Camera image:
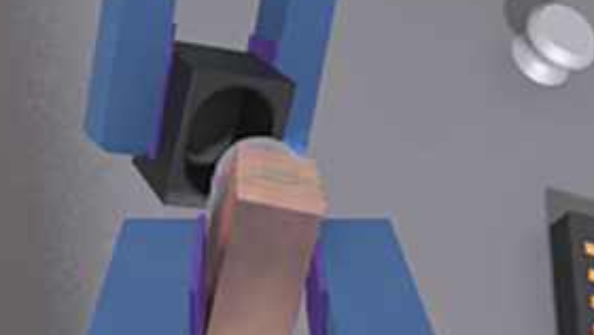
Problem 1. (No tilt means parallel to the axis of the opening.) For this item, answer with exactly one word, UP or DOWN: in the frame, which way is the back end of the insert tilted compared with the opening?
UP
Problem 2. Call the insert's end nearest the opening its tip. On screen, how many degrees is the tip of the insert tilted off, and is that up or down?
5°, down
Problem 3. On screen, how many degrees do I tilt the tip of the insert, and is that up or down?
5°, up
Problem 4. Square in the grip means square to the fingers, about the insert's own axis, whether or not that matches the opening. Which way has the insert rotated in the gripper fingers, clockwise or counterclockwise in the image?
Clockwise
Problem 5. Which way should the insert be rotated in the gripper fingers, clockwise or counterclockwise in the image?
Counterclockwise
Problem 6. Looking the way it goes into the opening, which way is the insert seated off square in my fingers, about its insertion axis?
Clockwise
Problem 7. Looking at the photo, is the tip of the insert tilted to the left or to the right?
To the right.
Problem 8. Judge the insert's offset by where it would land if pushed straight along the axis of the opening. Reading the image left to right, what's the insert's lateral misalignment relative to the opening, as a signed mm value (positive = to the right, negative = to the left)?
-5 mm
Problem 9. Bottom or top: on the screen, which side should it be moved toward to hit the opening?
bottom
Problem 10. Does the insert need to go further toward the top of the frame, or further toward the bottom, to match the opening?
Further toward the bottom
